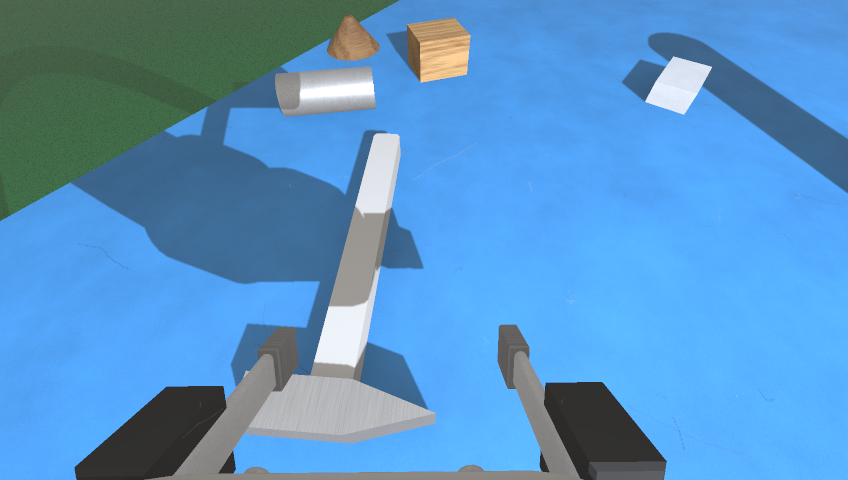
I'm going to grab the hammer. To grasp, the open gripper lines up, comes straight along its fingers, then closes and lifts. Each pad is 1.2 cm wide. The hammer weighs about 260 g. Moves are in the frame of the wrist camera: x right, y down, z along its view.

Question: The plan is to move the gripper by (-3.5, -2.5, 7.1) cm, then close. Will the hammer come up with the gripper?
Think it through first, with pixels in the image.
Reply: Open fingertips: (280, 264) and (408, 262)
Their height above the table: 1.1 cm
Way in: clear.
The fingers overlap it by 1.5 cm from their tips.
Width at the pads: 1.8 cm
Once gripped, the pads press on it head-on.
Weight: about 260 g
Center of mass: (328, 380)
The pads can hold that.
Answer: Yes
